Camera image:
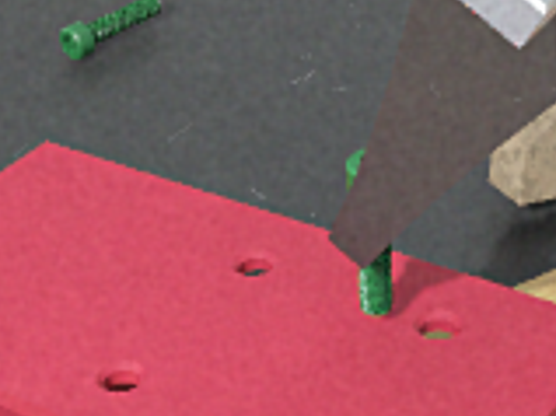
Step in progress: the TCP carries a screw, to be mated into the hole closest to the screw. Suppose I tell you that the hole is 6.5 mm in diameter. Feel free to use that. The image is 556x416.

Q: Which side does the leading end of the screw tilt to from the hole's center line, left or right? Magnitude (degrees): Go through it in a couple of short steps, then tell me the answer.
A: Leading end at (376, 306)
10 mm back along its center line: (375, 261)
If it were straight, that would be at (374, 260)
The difference has a component of 1.3 px right
At about 5.76 px/mm, that's 1.3 / 5.76 = 0.2 mm
Its upper end leans asin(0.2 / 10) = 1° that way, so its leading end points left
Final answer: 1 deg left
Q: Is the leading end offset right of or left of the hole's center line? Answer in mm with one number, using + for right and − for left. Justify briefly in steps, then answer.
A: Leading end at (376, 306), hole at (438, 324)
Gap along the axis ≈ 3.6 mm
Pushed straight in, it lands at (376, 322)
Its miss has a component of 61.3 px left
Scale that way ≈ 5.63 px/mm
Offset = 61.3 / 5.63 = 10.9 mm
Final answer: -10.9
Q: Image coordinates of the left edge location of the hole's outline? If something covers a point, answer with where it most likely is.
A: (420, 325)
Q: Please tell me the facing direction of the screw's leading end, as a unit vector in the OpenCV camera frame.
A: [0.06, 0.80, 0.60]
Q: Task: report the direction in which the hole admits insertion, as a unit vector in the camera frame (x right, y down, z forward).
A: [0.08, 0.82, 0.56]
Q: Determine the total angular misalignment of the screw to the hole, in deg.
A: 3
